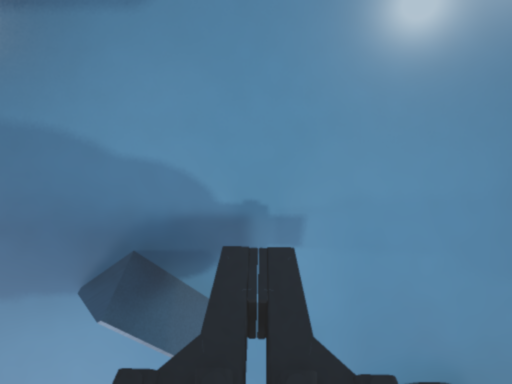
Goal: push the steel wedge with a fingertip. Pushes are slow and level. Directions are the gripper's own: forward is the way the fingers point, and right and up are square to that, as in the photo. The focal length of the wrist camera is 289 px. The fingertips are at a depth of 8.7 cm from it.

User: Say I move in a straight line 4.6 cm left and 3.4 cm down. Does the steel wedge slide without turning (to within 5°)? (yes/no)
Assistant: no

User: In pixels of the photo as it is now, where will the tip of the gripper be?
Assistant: [133, 323]

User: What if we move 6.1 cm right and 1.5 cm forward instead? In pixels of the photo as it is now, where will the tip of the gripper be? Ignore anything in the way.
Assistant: [436, 235]
